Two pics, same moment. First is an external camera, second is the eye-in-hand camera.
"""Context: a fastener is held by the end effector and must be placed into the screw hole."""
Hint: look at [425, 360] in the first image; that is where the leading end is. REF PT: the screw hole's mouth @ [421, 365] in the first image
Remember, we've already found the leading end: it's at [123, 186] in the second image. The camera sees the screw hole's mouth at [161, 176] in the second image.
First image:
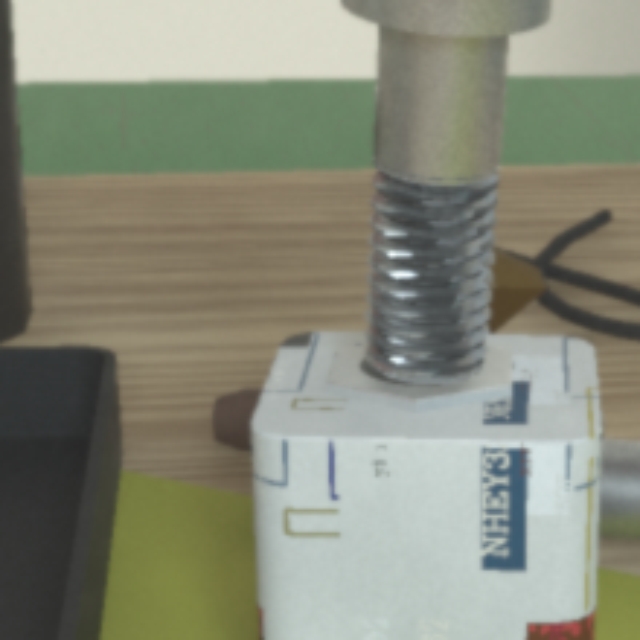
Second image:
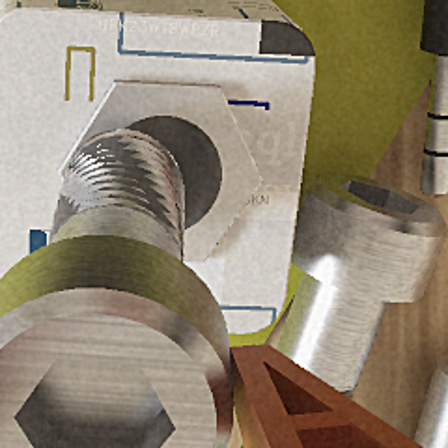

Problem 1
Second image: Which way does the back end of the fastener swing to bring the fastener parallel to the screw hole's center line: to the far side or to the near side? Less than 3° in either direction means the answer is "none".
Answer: none
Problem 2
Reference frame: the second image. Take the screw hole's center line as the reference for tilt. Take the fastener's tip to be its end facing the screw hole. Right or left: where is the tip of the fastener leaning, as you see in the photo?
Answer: right
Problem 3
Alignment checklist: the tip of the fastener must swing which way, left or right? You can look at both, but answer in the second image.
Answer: left
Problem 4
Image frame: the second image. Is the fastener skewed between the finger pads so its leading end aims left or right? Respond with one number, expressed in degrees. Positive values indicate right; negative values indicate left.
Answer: 6
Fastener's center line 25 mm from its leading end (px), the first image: [433, 213]
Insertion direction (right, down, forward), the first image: [-0.03, 0.92, 0.39]
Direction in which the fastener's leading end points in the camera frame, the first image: [-0.09, 0.87, 0.48]
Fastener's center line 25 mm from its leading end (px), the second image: [116, 248]
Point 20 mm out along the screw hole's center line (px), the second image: [173, 216]
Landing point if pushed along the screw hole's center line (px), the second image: [122, 181]
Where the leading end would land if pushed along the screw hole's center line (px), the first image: [425, 378]
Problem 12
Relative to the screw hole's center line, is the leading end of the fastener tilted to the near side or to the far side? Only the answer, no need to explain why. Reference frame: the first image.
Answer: Far side
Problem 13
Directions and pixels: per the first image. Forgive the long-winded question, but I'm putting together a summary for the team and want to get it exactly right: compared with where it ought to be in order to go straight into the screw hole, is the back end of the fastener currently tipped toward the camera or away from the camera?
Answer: Toward
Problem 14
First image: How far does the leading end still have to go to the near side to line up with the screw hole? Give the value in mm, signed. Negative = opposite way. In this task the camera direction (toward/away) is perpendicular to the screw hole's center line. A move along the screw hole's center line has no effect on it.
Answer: -6.4
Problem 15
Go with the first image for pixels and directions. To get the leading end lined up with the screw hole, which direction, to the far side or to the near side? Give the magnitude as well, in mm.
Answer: 6.4 mm to the far side
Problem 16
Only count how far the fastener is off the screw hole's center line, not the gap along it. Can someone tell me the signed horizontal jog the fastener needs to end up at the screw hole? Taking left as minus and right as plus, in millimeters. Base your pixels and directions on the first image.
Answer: -0.6 mm
